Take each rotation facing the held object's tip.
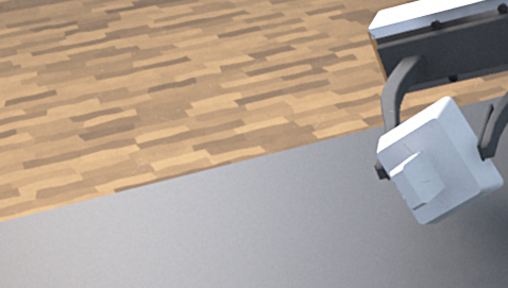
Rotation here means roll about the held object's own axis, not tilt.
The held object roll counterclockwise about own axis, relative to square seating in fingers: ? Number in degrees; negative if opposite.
19
